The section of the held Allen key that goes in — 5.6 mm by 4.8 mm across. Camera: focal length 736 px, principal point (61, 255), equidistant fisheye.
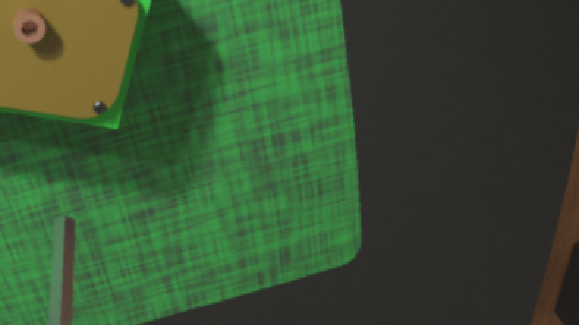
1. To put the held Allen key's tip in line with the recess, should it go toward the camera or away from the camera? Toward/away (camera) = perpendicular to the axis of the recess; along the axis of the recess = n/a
toward
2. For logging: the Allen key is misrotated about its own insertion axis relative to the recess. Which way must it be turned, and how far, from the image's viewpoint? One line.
clockwise 12 degrees
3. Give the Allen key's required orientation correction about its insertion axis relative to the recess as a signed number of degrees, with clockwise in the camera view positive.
12°
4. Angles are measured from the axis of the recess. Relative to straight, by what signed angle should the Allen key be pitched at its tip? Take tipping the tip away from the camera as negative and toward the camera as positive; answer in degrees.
-17°
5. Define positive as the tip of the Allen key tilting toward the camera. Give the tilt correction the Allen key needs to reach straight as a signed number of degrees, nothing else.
-17
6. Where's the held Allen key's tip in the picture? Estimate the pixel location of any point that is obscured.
(65, 221)
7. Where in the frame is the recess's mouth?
(29, 28)
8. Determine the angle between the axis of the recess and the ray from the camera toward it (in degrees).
18°
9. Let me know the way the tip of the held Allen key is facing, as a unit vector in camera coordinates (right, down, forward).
[0.04, -0.80, 0.60]
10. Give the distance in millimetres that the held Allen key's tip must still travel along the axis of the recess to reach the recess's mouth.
86.4 mm
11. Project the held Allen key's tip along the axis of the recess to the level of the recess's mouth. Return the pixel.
(46, 80)
